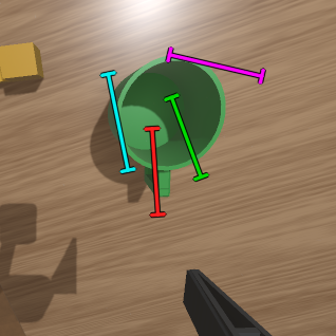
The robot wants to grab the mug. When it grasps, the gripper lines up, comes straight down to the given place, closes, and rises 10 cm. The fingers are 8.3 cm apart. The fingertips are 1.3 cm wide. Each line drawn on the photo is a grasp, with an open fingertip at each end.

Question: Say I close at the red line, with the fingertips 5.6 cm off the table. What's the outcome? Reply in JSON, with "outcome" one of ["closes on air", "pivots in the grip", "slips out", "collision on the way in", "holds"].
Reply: {"outcome": "holds"}
